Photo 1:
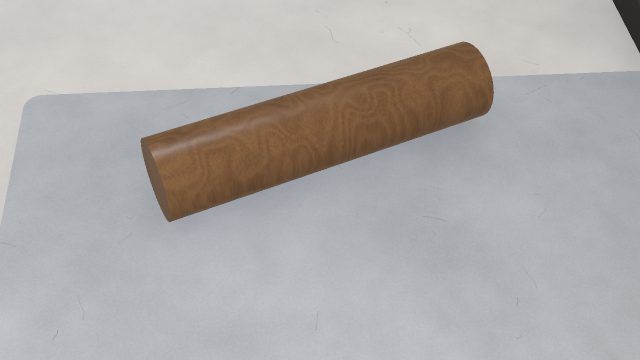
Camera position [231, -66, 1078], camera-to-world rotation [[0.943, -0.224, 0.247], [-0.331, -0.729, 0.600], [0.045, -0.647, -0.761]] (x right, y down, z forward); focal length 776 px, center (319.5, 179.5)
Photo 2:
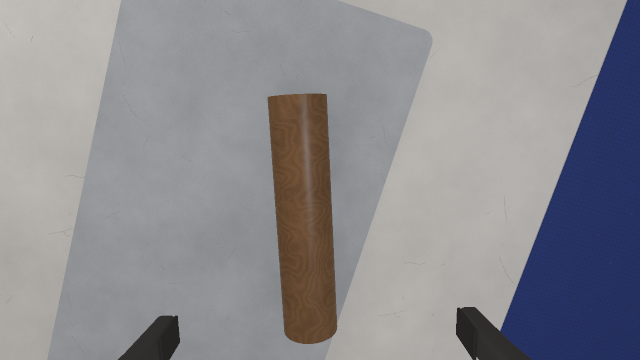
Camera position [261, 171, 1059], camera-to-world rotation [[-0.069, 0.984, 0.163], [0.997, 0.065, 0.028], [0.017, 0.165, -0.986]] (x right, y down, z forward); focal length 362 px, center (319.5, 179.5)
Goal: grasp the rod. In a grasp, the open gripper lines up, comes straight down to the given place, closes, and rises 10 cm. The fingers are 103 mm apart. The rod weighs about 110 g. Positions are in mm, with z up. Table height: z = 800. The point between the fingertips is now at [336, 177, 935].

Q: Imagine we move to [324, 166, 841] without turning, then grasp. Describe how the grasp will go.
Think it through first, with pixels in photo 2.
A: Open fingertips: [216, 222] and [382, 218]
Their height above the table: 41 mm
Way in: clear.
Between the pads: nothing. They close 3 mm short of it.
Answer: The fingers miss it, and close on air.
